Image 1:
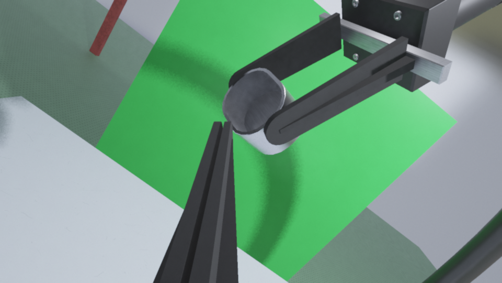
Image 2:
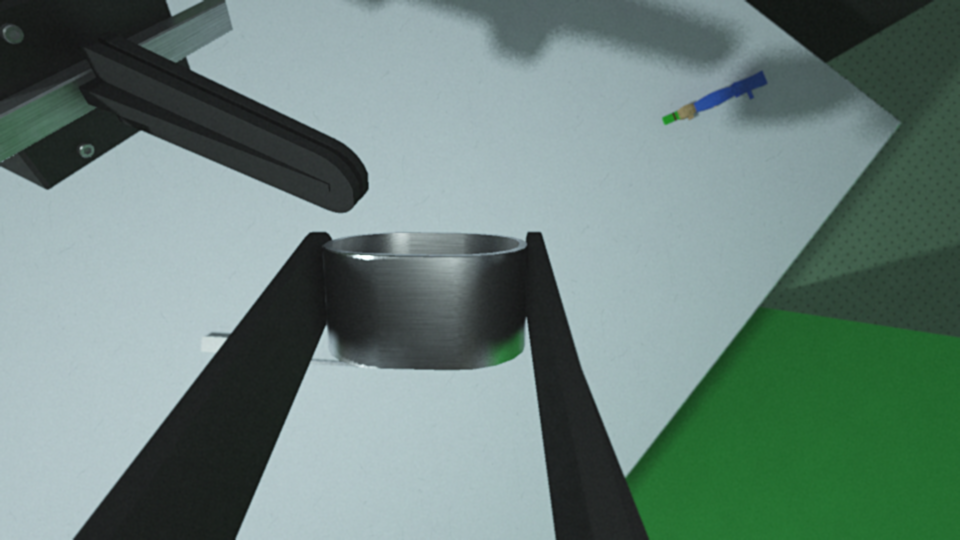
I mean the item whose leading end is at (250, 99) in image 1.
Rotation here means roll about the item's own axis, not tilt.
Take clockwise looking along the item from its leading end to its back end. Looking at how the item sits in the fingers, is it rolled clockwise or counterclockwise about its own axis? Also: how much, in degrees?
Clockwise, 3 degrees
